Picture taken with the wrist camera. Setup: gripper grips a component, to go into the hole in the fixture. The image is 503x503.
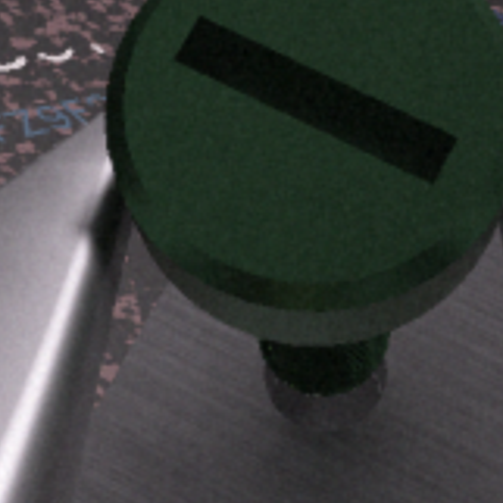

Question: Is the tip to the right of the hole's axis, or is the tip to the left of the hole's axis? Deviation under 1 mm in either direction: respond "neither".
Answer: neither

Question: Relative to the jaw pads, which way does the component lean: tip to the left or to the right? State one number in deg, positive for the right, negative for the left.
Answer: 1

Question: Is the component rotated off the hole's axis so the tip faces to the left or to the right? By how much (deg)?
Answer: 0 degrees
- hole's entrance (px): x=325, y=369
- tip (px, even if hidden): x=324, y=333
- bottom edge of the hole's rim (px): x=325, y=431
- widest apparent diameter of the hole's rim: 124 px
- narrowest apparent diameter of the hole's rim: 121 px
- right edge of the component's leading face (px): x=384, y=333
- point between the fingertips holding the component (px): x=315, y=140
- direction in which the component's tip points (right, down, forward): [0.01, 0.32, 0.95]
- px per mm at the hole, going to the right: 7.5
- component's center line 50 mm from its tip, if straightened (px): x=317, y=205
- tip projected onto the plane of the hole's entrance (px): x=325, y=370
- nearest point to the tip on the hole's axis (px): x=323, y=333
